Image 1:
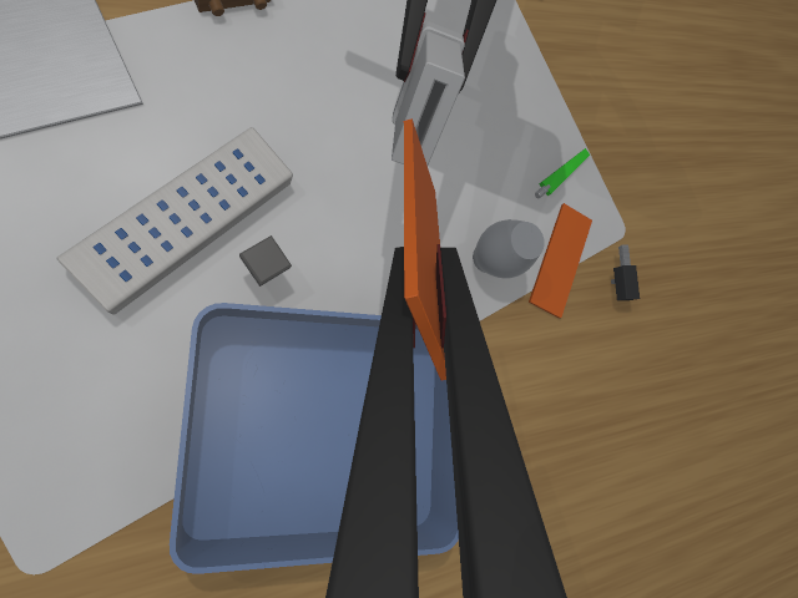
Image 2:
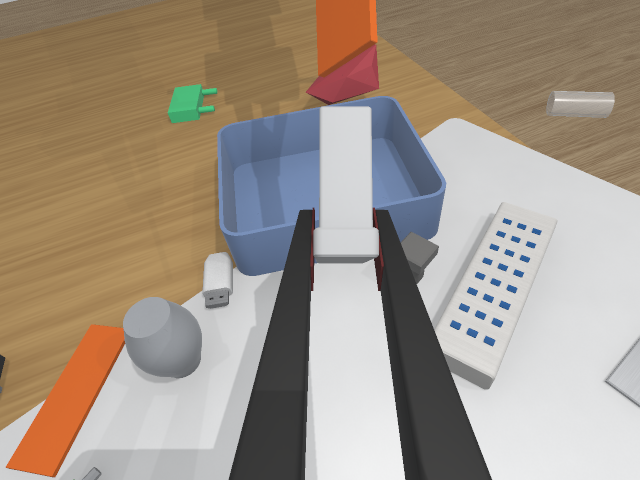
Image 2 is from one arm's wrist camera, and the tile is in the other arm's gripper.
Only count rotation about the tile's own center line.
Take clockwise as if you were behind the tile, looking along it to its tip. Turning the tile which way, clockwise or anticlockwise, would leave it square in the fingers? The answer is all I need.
Clockwise
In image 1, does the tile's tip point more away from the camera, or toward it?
Away
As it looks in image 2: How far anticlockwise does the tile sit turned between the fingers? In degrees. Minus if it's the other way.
-18
